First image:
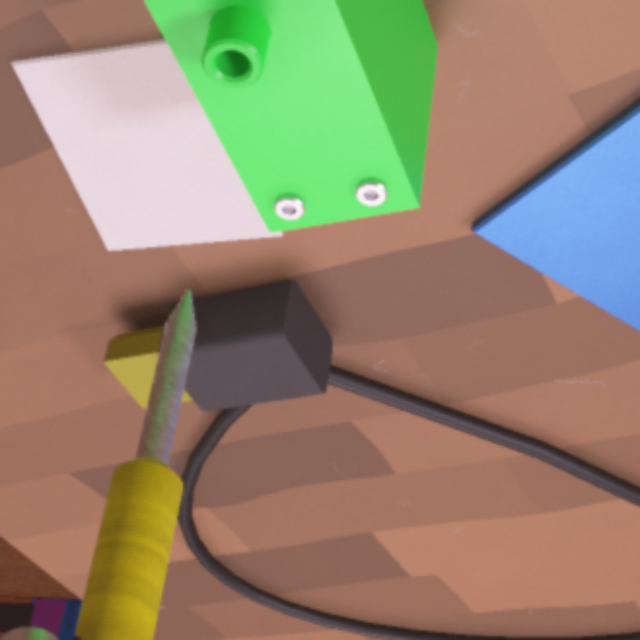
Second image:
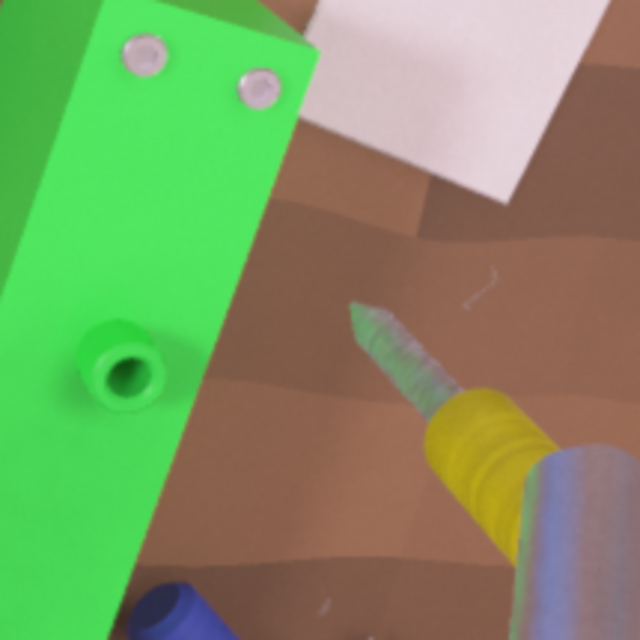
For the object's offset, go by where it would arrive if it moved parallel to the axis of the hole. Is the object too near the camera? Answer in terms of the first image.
No

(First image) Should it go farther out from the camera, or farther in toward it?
Farther in toward the camera, 21.9 mm.
